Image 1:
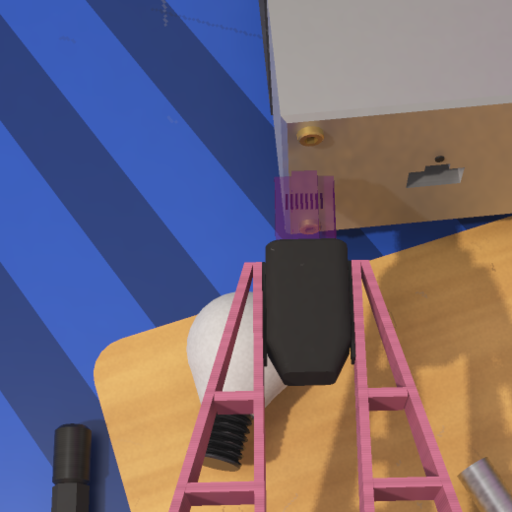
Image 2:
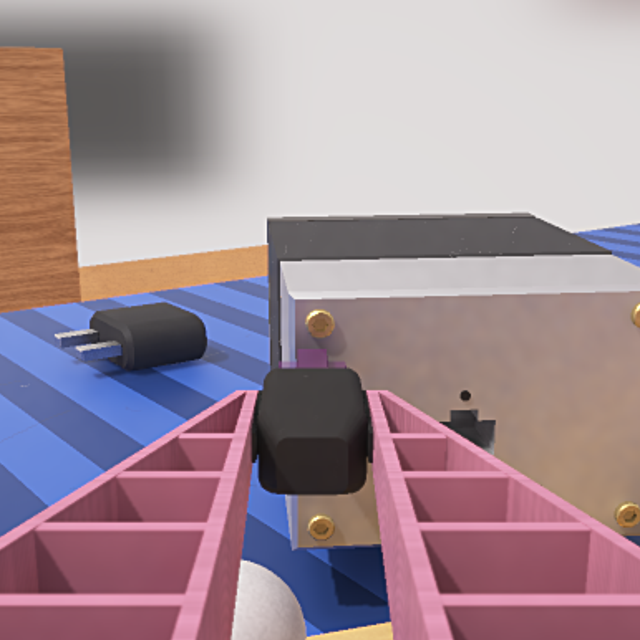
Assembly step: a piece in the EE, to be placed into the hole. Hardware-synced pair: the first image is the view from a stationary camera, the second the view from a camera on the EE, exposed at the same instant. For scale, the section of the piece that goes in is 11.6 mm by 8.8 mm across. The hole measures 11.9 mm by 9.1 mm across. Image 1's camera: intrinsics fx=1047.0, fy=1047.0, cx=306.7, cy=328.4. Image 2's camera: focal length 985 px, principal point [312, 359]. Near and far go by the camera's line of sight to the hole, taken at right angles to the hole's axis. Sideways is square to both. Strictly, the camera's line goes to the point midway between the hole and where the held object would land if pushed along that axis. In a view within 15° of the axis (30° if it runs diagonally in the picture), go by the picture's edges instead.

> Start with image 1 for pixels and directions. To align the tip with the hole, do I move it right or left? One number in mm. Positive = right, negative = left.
26.7

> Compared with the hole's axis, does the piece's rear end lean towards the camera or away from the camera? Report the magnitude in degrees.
Towards, 0.7 deg

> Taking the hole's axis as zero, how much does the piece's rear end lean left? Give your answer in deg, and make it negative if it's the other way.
4.4

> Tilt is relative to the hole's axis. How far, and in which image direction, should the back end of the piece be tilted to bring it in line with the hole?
4.4° to the right

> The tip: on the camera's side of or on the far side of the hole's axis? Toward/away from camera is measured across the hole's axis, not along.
Camera's side

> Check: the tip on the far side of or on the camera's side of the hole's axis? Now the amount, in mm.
Camera's side, 17.9 mm
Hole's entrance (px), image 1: [434, 177]
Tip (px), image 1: [304, 183]
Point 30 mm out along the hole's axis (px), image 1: [456, 307]
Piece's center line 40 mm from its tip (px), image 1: [309, 376]
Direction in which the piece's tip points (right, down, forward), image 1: [-0.03, -0.94, 0.35]
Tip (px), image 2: [312, 379]
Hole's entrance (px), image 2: [463, 438]
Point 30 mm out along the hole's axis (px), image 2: [506, 504]
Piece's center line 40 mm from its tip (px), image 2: [312, 464]
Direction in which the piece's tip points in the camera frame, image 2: [0.00, -0.27, 0.96]
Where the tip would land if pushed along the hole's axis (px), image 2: [309, 369]
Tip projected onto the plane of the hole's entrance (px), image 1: [300, 156]
